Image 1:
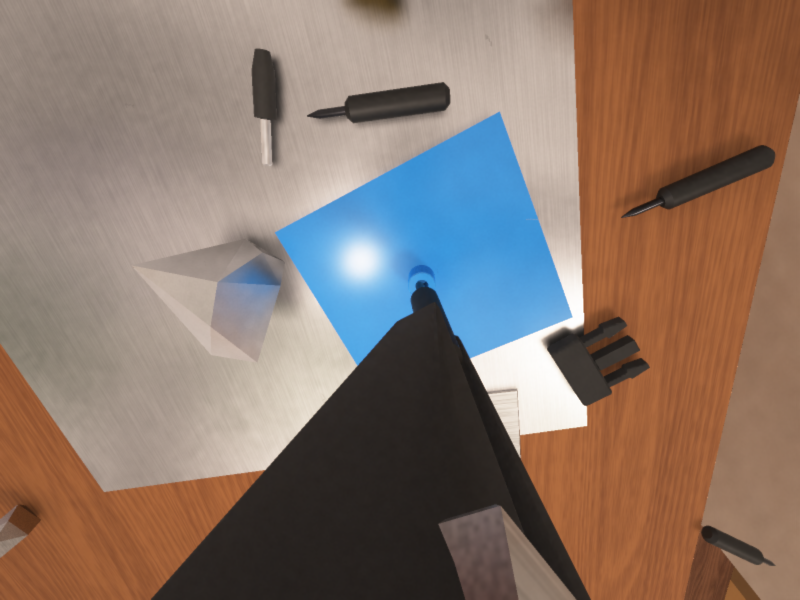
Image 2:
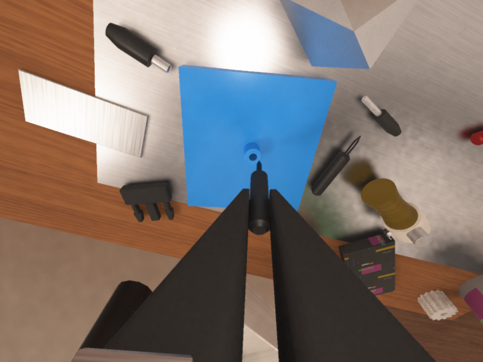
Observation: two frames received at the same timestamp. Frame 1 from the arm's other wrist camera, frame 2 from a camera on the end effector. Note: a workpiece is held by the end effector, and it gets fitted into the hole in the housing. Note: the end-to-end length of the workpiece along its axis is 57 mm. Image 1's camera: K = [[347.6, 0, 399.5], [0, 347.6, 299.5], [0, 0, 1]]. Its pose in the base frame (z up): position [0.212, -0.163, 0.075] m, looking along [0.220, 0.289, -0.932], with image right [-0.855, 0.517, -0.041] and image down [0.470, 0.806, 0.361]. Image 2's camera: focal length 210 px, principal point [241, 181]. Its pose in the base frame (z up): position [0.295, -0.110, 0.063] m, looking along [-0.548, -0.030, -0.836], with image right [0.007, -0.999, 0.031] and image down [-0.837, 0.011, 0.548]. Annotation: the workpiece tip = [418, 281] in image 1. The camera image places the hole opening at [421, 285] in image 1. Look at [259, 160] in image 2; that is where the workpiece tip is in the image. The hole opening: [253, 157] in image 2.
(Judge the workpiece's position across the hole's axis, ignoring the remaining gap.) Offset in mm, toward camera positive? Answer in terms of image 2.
-1 mm
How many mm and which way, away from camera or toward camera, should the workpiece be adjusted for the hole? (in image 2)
1 mm toward the camera.
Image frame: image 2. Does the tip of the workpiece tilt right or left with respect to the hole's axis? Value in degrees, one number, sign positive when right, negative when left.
6
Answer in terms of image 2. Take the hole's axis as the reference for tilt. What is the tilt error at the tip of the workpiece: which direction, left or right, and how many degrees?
Right, 6°
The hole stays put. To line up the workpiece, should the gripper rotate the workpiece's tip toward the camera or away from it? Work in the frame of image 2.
Rotate the tip 3° away from the camera.
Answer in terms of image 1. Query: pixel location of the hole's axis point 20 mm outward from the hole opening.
[422, 303]
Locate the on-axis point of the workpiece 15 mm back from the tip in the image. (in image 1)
[423, 296]
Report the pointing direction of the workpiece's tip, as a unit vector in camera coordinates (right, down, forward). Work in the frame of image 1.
[-0.07, -0.40, 0.91]
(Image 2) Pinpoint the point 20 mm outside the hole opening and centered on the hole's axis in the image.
[255, 172]
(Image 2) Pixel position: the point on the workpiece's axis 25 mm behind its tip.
[259, 184]
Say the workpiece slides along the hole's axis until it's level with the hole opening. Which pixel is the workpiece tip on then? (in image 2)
[258, 157]
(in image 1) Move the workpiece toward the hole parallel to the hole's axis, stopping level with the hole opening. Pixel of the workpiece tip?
[418, 278]
